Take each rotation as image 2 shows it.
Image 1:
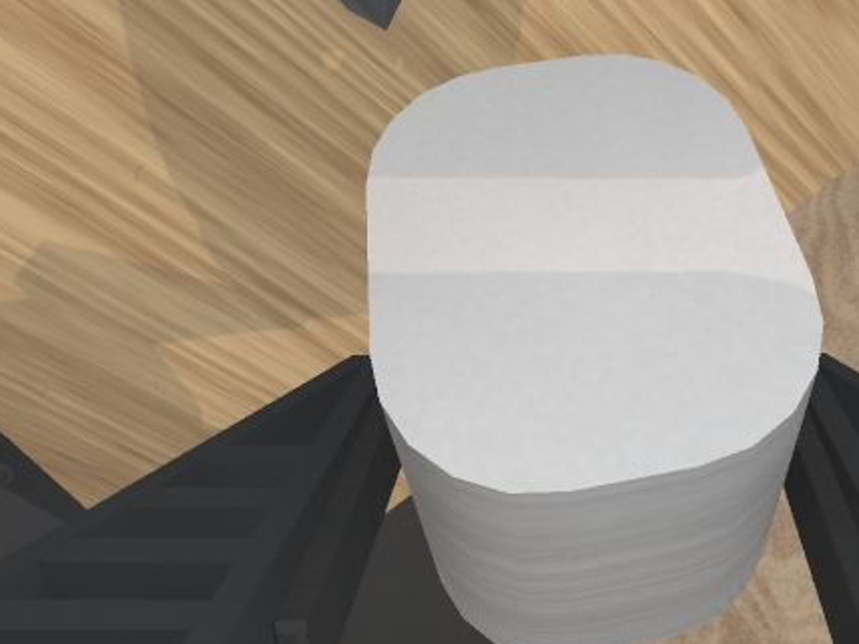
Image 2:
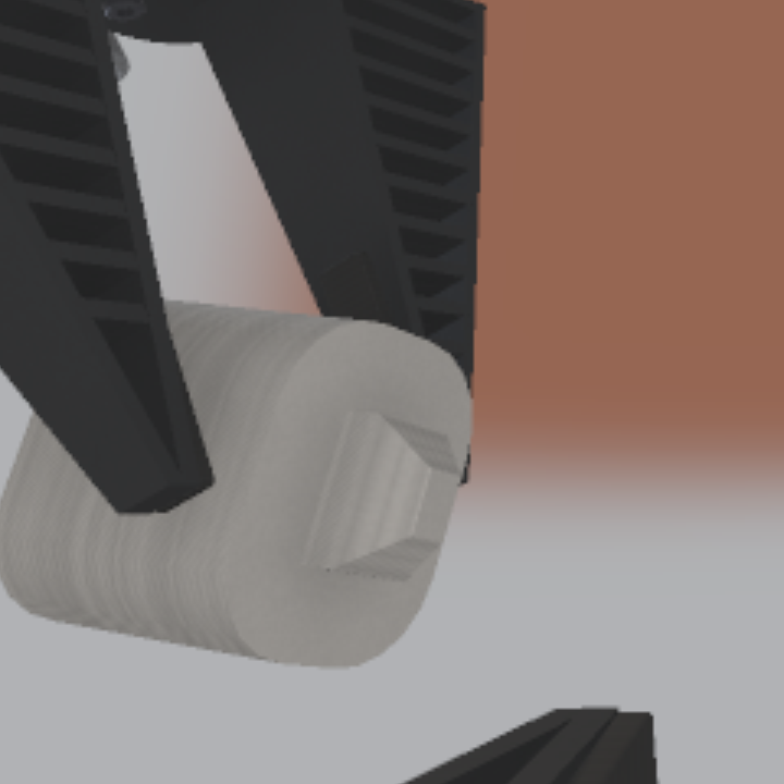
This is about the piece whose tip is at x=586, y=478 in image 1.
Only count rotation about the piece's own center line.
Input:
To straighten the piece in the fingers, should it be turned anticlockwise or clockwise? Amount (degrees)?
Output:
anticlockwise, 11.0°
